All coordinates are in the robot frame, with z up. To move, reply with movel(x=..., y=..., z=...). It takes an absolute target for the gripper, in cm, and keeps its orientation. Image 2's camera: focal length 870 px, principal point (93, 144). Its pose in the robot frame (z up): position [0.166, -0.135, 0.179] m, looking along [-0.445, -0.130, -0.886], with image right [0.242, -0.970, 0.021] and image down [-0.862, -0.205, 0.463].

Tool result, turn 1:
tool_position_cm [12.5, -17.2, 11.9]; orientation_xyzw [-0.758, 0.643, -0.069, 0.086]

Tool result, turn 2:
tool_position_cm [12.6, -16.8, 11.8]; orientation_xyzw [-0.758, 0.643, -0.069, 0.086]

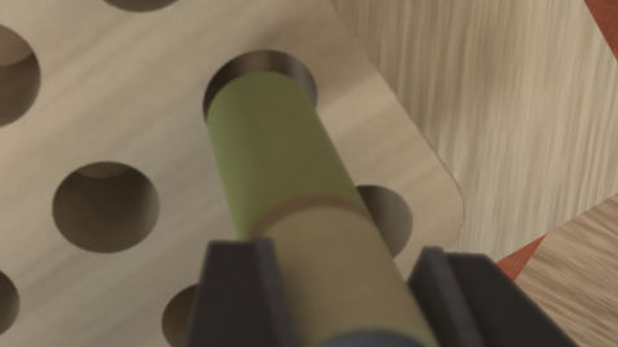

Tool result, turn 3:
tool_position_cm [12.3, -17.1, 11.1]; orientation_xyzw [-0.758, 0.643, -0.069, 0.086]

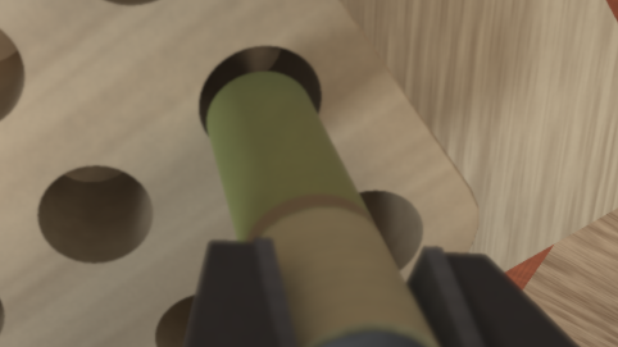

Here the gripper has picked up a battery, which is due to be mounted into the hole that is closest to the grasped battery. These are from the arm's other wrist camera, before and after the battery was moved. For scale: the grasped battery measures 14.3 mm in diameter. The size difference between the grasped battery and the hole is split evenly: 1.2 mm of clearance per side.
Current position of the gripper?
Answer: [12.3, -17.1, 11.1]
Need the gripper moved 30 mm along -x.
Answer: movel(x=9.3, y=-17.1, z=11.1)
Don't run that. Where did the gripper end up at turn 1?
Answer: [12.5, -17.2, 11.9]
